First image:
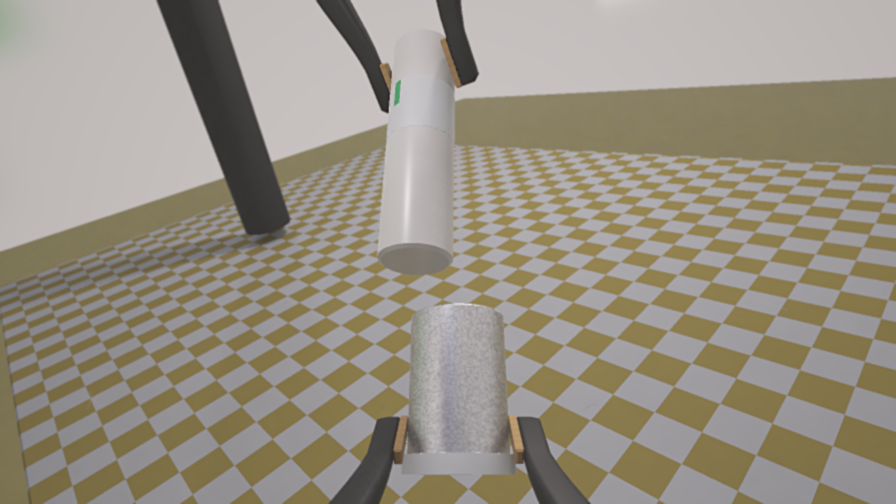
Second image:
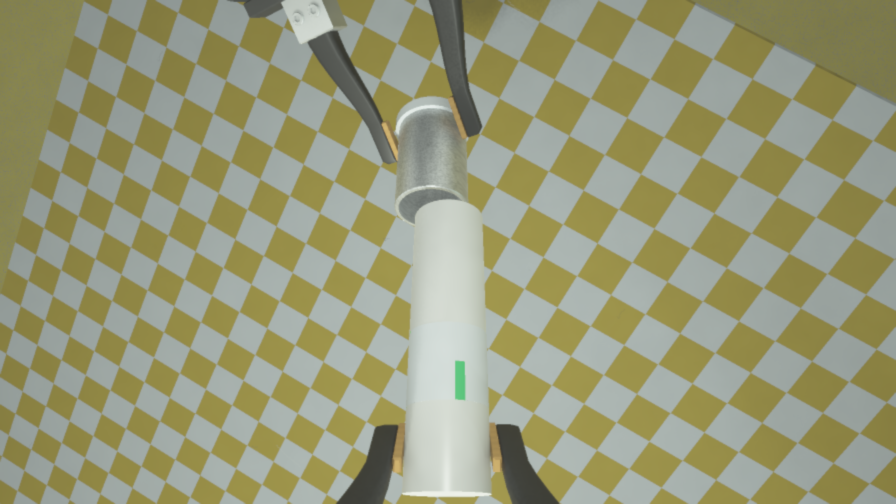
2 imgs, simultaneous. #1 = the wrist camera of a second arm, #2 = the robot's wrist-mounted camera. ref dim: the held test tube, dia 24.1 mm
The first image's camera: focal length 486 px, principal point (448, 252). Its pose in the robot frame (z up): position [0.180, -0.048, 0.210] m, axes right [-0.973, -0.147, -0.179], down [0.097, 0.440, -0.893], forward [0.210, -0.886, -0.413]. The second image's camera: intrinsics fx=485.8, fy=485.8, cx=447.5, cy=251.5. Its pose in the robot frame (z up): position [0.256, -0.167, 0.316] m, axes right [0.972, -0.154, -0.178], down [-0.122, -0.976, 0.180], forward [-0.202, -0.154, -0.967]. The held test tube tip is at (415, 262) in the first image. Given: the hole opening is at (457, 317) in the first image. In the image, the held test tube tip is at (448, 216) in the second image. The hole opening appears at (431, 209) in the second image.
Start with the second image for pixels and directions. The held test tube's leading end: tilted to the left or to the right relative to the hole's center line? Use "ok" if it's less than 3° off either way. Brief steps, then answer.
Leading end at (448, 216)
50 mm back along its center line: (447, 351)
If it were straight, that would be at (449, 351)
The difference has a component of 1.8 px to the left
At about 3.23 px/mm, that's 1.8 / 3.23 = 0.6 mm
Its rear end leans asin(0.6 / 50) = 1° that way, so its leading end points to the right
Answer: ok
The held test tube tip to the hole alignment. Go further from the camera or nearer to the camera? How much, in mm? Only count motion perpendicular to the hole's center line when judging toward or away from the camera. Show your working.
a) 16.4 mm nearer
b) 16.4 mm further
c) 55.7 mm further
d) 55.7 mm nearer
The second image: leading end at (448, 216), hole at (431, 209)
The first image: leading end at (415, 262), hole at (457, 317)
Let g be the gap along the axis, d the offset away from the second image's camera, and s the offset to the right in the second image
s ≈ 6.5 mm
In the second image it looks 2.7 mm out along the axis: 0.82 g + 0.57 d - 0.01 s = 2.7
In the first image it looks 17.6 mm out along the axis: 0.96 g - 0.26 d - 0.13 s = 17.6
Solving: g = 14.8 mm, d = -16.4 mm
Answer: b
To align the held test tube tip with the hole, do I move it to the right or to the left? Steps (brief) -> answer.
Leading end at (448, 216), hole at (431, 209)
Gap along the axis ≈ 14.9 mm
Pushed straight in, it lands at (448, 184)
Its miss has a component of 16.7 px to the right
Scale that way ≈ 2.57 px/mm
Offset = 16.7 / 2.57 = 6.5 mm
Answer: Left
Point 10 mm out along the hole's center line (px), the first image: (457, 289)
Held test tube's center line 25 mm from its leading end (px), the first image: (418, 194)
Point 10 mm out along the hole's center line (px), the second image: (431, 230)
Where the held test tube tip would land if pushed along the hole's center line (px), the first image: (413, 306)
